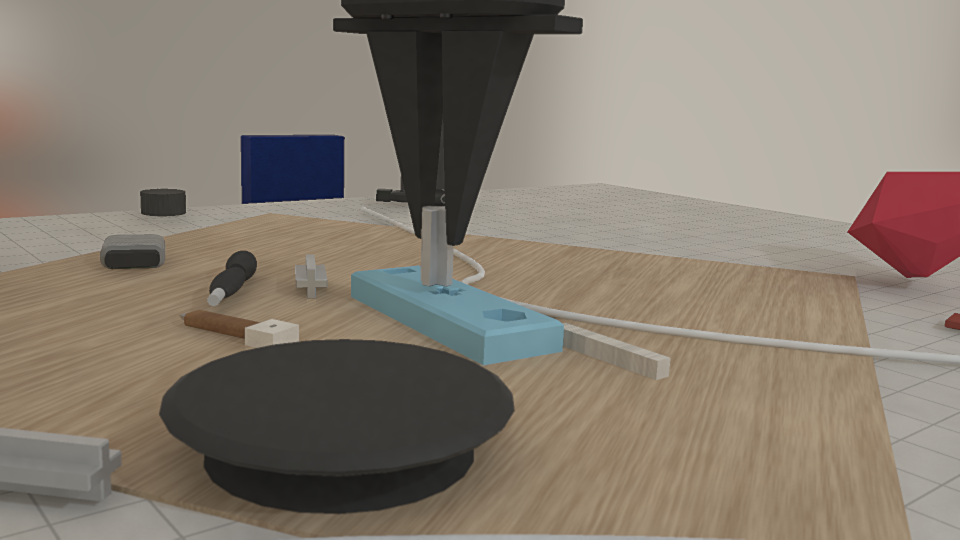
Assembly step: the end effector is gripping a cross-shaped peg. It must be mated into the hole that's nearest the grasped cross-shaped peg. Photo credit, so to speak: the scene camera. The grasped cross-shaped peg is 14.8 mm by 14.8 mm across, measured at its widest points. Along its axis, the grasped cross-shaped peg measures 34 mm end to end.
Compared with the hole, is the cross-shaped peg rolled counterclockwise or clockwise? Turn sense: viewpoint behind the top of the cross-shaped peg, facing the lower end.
Counterclockwise
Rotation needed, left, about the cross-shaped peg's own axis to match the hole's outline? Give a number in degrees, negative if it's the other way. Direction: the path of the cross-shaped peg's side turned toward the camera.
20.1
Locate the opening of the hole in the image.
(447, 291)
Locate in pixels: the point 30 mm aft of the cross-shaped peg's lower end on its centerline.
(438, 216)
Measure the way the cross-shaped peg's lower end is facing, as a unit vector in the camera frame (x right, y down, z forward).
[-0.04, 0.98, 0.21]
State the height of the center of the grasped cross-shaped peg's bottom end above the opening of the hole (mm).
4.0 mm
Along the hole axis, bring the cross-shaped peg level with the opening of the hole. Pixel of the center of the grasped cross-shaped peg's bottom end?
(435, 292)
